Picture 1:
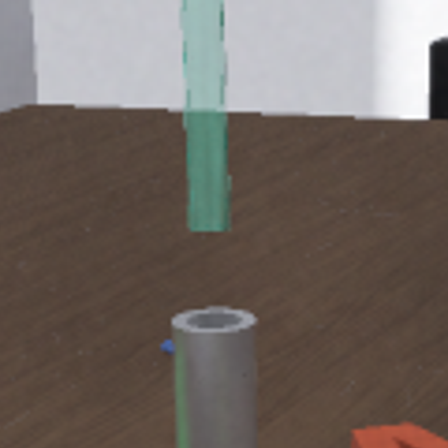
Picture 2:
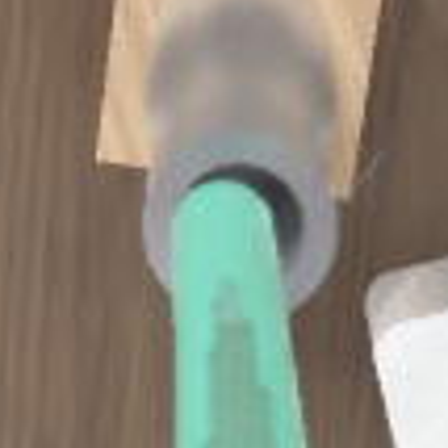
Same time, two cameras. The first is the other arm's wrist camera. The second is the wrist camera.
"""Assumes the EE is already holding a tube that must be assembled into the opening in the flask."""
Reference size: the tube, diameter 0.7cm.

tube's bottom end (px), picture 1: (209, 228)
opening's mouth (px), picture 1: (213, 320)
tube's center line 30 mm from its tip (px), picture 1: (203, 50)
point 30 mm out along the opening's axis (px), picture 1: (209, 153)
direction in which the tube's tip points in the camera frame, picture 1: [0.07, 0.95, 0.30]
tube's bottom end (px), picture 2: (223, 230)
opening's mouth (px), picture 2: (240, 228)
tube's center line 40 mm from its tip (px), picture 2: (236, 394)
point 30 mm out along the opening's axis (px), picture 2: (239, 318)
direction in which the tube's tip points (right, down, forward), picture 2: [-0.12, -0.39, 0.91]
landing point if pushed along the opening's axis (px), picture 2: (224, 183)
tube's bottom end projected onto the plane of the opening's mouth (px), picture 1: (212, 326)
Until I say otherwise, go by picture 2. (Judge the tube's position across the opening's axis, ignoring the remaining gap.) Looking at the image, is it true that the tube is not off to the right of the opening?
Yes
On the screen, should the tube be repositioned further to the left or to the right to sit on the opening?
It should be repositioned further to the right.
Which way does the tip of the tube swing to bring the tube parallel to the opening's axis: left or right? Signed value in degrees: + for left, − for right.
-1
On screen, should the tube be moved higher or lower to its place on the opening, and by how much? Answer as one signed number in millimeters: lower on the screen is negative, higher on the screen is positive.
-4 mm
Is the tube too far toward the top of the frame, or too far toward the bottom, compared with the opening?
Too far toward the top
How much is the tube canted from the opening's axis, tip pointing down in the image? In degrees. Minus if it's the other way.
-2
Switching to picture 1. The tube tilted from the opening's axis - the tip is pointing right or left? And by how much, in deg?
right, 1°
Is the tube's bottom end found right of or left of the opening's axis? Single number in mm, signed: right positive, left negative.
0
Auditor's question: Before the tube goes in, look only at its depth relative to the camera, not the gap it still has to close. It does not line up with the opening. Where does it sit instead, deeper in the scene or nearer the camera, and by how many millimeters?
Nearer the camera, 4 mm
